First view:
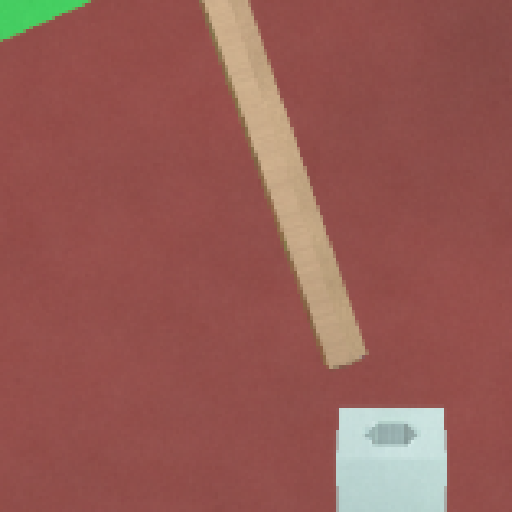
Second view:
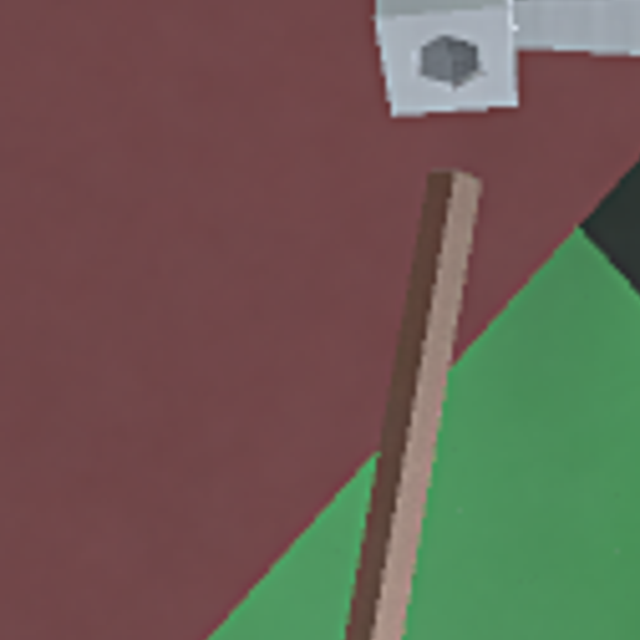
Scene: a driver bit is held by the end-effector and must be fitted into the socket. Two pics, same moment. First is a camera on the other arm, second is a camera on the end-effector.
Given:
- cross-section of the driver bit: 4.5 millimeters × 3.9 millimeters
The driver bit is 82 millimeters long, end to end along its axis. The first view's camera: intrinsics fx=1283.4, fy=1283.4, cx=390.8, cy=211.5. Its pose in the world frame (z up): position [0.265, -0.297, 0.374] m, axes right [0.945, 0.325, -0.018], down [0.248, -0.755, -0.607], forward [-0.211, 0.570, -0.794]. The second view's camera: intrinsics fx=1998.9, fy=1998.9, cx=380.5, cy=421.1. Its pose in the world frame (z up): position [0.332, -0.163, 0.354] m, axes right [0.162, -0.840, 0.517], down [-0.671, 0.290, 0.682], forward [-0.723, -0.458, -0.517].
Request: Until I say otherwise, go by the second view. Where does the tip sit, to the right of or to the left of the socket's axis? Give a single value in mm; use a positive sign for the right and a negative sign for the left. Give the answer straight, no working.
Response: 0.4
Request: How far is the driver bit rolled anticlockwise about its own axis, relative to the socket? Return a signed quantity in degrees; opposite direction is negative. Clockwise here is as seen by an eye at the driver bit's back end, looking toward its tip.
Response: -9.4
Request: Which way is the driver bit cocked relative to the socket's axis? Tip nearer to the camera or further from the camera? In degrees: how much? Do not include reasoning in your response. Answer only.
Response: nearer, 19.4 degrees
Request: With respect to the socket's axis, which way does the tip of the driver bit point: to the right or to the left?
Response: right
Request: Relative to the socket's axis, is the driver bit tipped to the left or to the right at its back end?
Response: left
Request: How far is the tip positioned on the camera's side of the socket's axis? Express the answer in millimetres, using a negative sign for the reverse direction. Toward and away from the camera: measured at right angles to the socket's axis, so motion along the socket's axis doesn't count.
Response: -4.3
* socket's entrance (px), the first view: (391, 432)
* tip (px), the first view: (346, 361)
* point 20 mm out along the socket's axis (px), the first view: (391, 241)
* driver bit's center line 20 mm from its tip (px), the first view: (278, 162)
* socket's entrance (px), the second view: (447, 62)
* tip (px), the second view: (454, 179)
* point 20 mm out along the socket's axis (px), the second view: (450, 277)
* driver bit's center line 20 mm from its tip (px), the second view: (408, 440)
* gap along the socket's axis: 7.6 mm
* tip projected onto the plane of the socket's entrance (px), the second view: (453, 102)
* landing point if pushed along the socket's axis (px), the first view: (347, 432)
